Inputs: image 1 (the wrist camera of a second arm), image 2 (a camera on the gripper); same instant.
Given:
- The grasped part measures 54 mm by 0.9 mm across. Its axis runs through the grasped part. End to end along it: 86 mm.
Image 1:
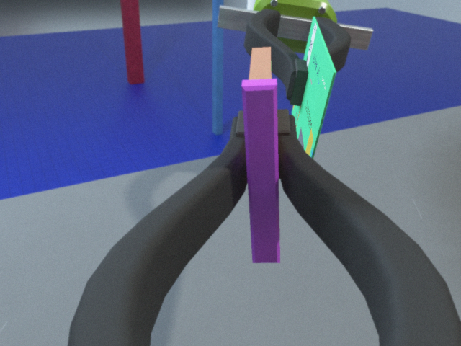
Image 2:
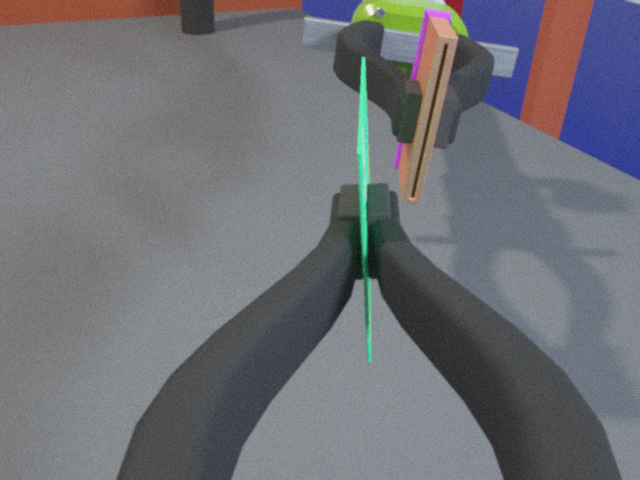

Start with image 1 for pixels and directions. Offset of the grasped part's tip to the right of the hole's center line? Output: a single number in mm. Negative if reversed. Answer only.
+19.2

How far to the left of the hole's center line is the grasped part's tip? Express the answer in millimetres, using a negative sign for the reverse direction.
-19.2

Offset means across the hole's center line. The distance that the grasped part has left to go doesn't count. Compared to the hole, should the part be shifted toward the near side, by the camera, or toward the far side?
Toward the near side, 8.5 mm.

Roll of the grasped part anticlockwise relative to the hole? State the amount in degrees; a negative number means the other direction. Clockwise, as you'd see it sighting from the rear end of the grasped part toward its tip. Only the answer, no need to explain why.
+11.6

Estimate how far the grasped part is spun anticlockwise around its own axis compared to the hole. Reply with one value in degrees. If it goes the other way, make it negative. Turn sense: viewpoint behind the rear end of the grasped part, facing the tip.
+11.6
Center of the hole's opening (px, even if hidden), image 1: [264, 125]
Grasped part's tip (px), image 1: [317, 140]
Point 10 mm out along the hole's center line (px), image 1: [264, 114]
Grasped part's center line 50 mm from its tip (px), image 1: [307, 91]
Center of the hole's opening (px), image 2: [428, 126]
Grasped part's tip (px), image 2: [366, 137]
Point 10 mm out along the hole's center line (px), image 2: [430, 136]
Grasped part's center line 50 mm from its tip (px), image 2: [365, 198]
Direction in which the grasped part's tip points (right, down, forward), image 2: [0.07, -0.47, 0.88]
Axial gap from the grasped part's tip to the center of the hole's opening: 0.2 mm
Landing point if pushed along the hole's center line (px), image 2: [366, 137]
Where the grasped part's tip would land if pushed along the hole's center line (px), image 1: [317, 140]
